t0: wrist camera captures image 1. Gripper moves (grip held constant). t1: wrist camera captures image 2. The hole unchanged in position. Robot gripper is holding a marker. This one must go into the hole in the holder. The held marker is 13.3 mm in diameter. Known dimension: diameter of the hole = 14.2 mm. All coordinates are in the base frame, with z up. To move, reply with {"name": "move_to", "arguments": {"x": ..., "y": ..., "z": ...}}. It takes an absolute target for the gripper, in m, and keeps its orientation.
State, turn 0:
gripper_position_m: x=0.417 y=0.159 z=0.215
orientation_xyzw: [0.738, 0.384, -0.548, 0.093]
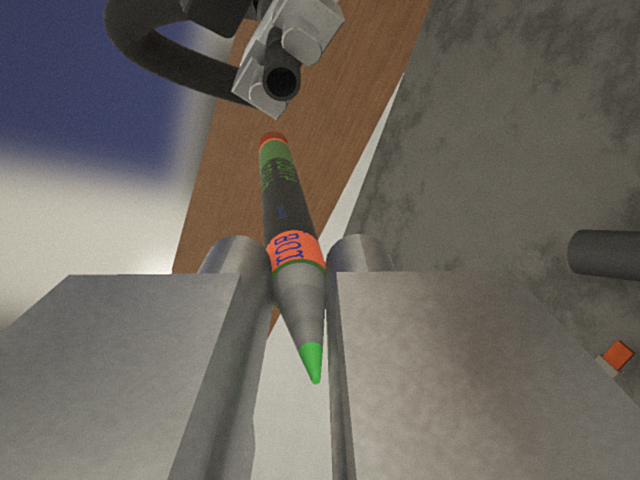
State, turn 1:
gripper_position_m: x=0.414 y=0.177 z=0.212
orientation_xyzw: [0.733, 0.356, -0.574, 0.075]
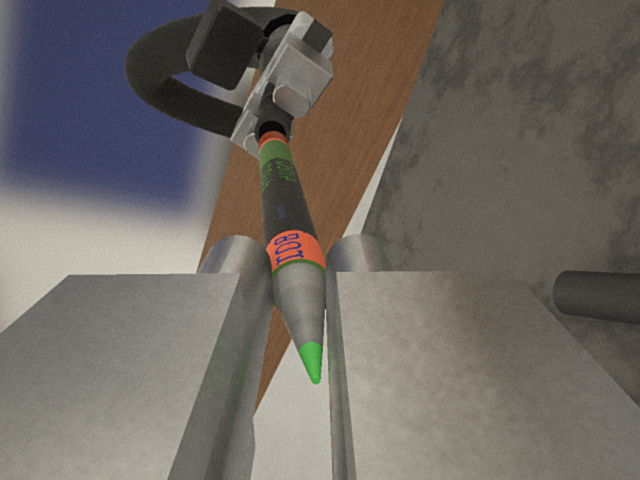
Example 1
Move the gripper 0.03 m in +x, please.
{"name": "move_to", "arguments": {"x": 0.444, "y": 0.177, "z": 0.212}}
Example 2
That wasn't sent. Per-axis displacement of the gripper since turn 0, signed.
x=-0.003 y=0.018 z=-0.003
